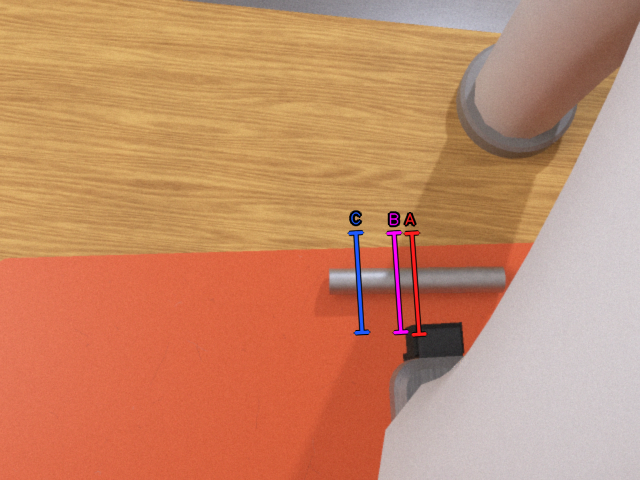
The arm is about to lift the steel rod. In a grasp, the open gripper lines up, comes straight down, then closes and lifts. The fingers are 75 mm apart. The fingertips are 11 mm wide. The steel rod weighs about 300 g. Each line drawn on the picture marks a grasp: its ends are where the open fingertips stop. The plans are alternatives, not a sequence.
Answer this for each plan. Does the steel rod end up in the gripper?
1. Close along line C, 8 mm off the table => Yes
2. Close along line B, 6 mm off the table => Yes
